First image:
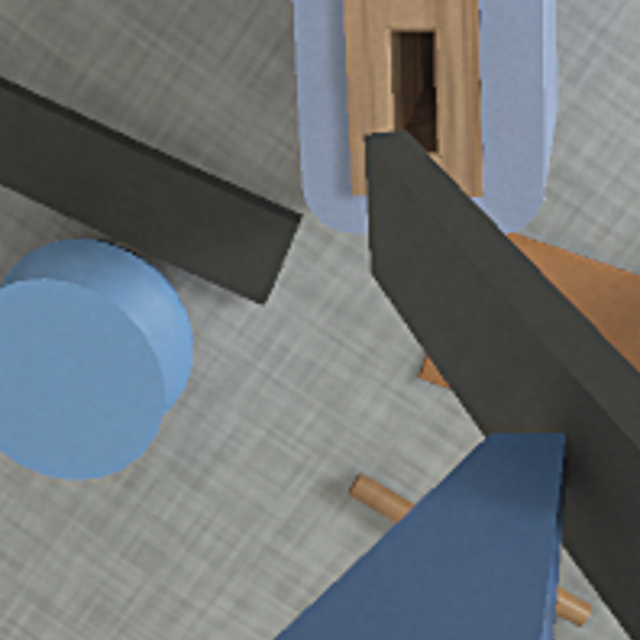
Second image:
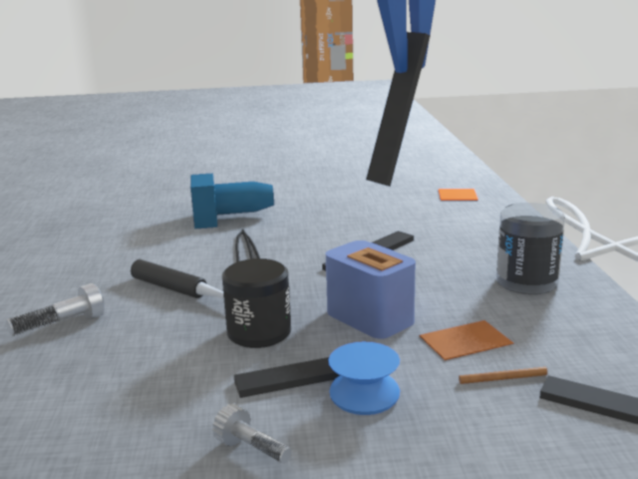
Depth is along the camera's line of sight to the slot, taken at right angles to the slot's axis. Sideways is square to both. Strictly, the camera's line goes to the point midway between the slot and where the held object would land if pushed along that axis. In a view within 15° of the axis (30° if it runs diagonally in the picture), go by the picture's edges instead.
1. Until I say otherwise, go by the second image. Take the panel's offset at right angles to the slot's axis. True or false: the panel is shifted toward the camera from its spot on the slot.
False
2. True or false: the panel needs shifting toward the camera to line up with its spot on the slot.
True
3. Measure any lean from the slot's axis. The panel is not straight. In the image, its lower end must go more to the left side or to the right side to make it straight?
right
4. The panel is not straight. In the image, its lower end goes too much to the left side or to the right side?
left
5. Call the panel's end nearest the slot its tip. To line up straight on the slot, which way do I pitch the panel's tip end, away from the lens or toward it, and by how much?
Away from the lens, 16°
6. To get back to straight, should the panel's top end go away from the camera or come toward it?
Toward
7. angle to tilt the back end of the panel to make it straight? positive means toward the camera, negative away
+16°
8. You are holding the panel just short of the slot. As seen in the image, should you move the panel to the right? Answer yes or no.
No
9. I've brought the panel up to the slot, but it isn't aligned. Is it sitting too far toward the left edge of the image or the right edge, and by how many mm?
The right edge, 2.0 mm
